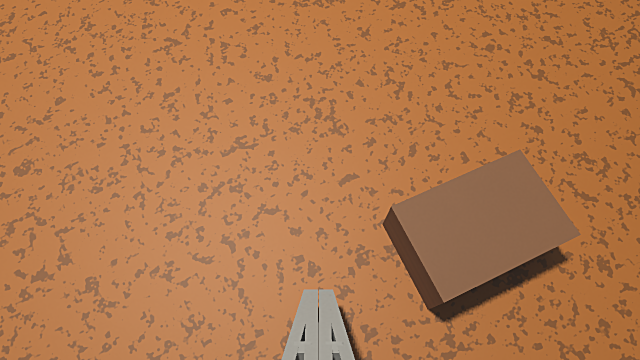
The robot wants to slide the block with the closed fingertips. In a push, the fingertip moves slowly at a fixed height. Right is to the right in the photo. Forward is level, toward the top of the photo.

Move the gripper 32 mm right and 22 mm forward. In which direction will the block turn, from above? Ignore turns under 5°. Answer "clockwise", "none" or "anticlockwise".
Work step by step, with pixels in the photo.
The push goes from [318, 302] to [424, 226].
In the photo, it goes mostly right.
The center of mass is at [474, 229].
The push's line passes above the center of mass.
Pushing right, above the center of mass, turns it clockwise.
Answer: clockwise

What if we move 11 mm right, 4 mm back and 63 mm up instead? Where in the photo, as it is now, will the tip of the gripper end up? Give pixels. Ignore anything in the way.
[397, 277]
